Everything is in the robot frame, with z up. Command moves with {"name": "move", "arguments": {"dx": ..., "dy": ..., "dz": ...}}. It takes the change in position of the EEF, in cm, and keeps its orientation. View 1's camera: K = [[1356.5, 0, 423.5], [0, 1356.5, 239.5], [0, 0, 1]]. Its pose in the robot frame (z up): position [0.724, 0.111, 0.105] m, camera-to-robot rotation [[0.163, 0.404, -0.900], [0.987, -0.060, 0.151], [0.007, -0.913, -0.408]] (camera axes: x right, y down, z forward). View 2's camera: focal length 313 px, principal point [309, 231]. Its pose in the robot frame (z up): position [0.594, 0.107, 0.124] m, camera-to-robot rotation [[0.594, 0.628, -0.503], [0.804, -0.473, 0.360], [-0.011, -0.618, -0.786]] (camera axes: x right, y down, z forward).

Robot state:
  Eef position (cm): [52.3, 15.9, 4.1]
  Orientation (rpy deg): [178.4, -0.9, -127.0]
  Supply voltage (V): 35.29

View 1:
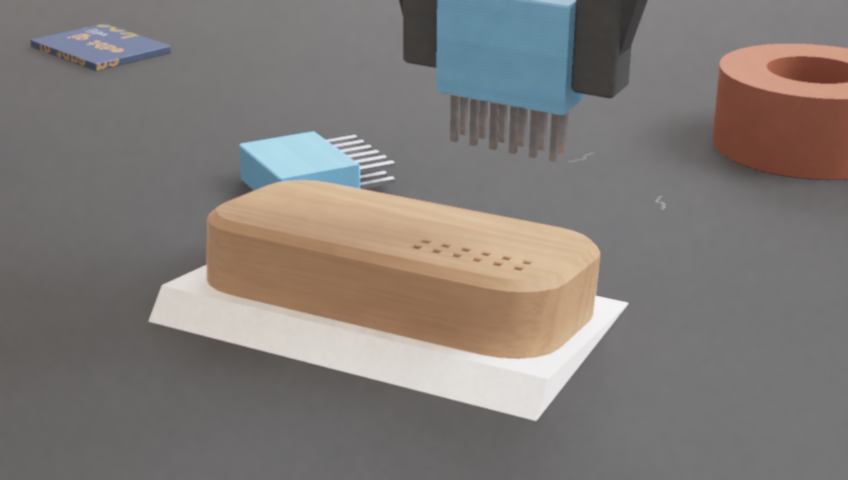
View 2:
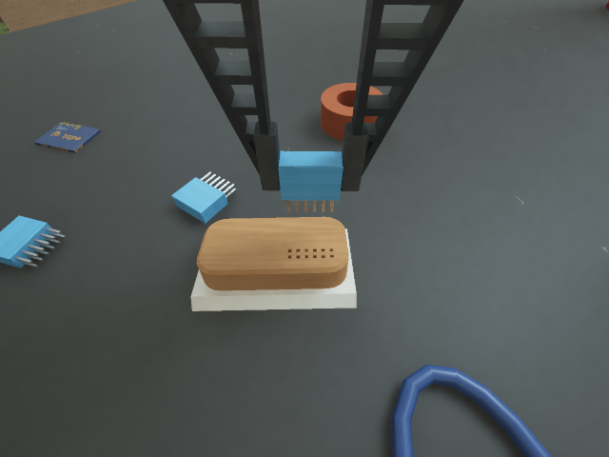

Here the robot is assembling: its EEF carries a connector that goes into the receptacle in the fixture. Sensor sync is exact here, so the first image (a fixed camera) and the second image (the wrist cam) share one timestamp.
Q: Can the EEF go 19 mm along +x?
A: {"name": "move", "arguments": {"dx": 1.9, "dy": 0.0, "dz": 0.0}}
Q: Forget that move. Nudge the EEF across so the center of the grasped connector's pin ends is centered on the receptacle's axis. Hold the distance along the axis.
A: {"name": "move", "arguments": {"dx": 0.9, "dy": -0.7, "dz": 0.1}}
